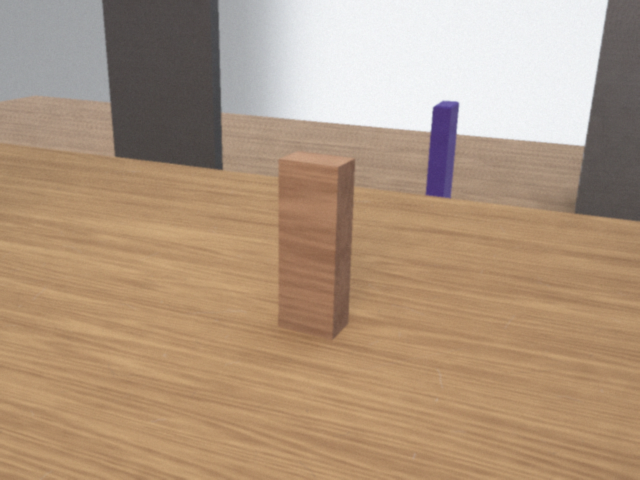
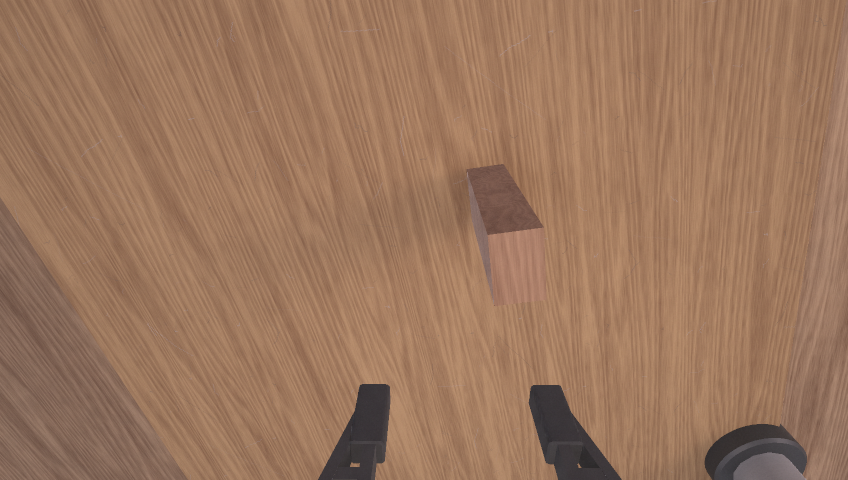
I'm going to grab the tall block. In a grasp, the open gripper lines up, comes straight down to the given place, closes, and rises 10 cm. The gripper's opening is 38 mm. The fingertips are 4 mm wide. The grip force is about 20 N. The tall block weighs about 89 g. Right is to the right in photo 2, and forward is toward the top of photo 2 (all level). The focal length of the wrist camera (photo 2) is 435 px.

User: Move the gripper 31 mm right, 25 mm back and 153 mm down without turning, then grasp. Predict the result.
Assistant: A finger hits the tall block on the way in.

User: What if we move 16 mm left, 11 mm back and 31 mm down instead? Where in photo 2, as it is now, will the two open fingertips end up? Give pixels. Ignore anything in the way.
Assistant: (351, 351) and (460, 352)

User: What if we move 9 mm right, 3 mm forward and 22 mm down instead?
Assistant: (423, 335) and (543, 336)

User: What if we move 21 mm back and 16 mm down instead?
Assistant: (395, 405) and (512, 406)
